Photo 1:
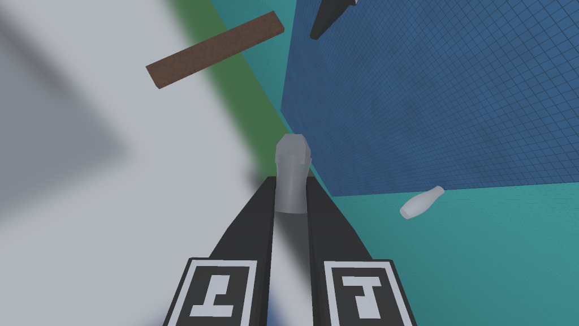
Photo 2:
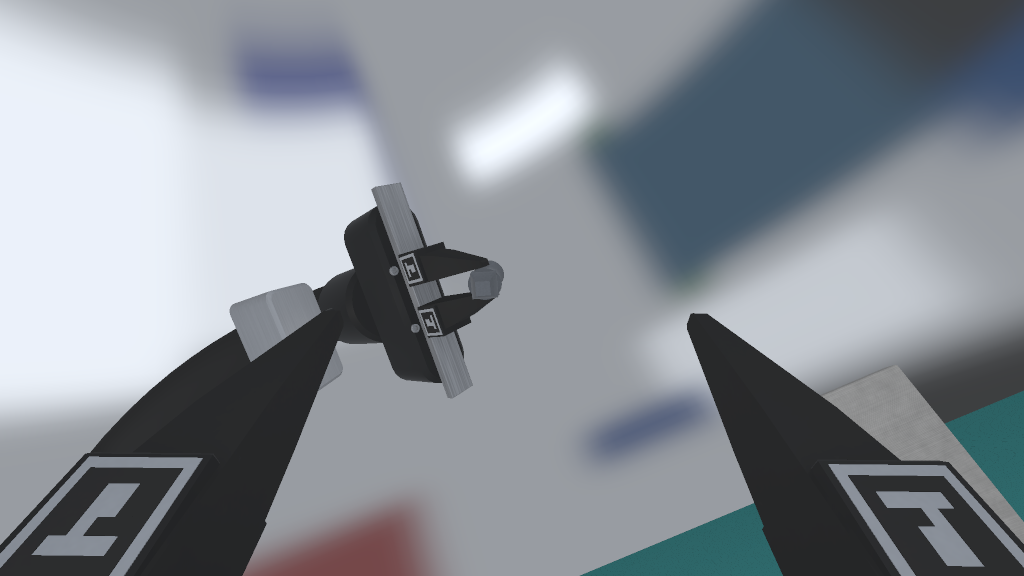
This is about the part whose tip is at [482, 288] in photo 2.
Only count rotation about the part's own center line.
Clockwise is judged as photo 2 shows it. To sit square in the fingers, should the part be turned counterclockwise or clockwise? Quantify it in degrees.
14 deg counterclockwise
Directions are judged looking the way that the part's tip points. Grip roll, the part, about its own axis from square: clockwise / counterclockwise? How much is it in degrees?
14 deg counterclockwise
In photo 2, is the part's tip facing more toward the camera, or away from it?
Toward
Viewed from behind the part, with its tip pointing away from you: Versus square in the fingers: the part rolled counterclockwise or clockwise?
Counterclockwise
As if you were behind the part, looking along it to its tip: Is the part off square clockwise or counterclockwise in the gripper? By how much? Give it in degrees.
14 deg counterclockwise
